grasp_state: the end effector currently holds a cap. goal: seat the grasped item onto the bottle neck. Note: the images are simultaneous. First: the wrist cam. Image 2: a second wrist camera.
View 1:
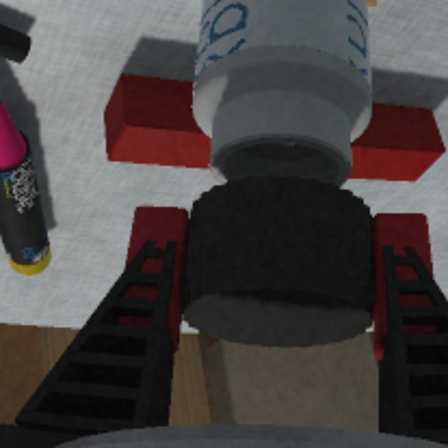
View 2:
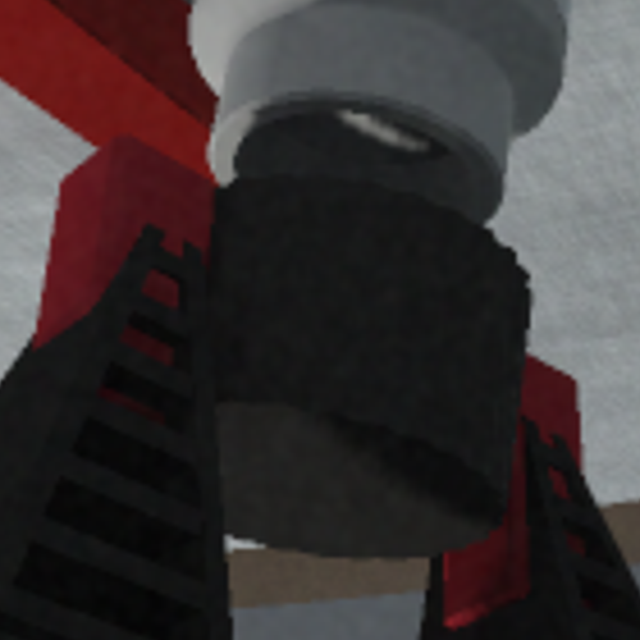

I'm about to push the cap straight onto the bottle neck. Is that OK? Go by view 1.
Yes. It's lined up and straight, so guide it straight on.
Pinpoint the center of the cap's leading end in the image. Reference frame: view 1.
[281, 217]
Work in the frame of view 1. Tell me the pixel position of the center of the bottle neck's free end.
[280, 172]
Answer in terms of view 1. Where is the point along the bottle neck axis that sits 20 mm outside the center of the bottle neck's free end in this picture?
[277, 274]
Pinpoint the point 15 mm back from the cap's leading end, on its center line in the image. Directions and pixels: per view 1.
[277, 297]
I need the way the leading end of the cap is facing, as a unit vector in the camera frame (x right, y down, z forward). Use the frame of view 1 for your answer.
[0.05, -0.79, 0.61]
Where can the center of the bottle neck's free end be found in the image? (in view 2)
[354, 181]
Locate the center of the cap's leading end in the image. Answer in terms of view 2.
[342, 276]
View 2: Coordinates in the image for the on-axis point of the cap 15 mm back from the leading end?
[312, 439]
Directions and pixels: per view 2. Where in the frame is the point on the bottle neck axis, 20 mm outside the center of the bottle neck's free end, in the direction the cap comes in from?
[318, 390]
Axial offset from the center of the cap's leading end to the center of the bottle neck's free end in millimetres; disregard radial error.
9.2 mm
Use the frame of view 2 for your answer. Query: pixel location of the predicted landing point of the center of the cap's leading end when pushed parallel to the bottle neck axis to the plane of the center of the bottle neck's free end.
[358, 183]
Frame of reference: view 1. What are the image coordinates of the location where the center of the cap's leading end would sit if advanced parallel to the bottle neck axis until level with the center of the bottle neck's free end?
[282, 172]
